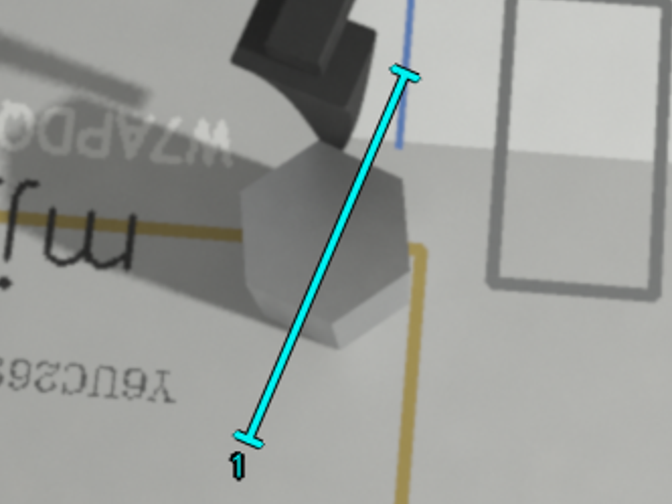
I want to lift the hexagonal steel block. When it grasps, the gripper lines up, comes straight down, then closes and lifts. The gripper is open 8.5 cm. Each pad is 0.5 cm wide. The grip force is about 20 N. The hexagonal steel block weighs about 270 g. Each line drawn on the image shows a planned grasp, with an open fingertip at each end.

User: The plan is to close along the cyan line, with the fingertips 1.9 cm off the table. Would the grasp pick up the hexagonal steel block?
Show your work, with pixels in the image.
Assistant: Open fingertips: (248, 439) and (405, 73)
Way in: clear.
The fingers overlap it by 2.0 cm from their tips.
Width at the pads: 3.2 cm
Once gripped, the pads press on it head-on.
Weight: about 270 g
Center of mass: (329, 251), 0.0 cm horizontally from the middle of where it's gripped
The pads can hold that.
Answer: Yes.
